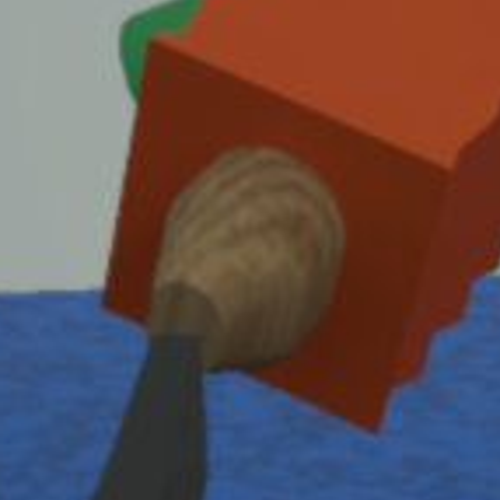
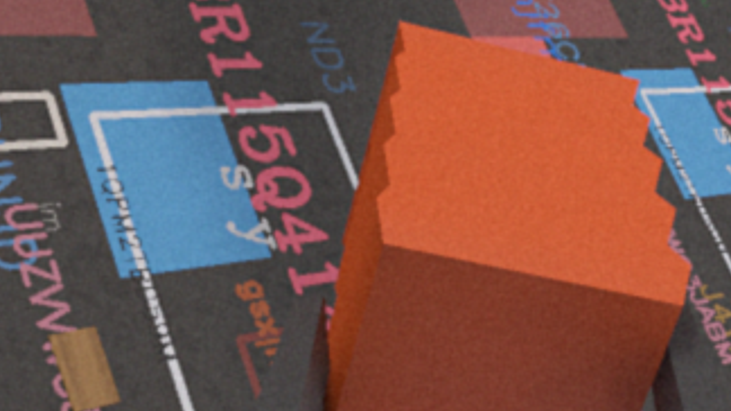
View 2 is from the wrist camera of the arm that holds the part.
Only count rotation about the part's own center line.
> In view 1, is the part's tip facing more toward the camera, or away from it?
Toward
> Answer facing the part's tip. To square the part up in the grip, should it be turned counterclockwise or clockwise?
Clockwise
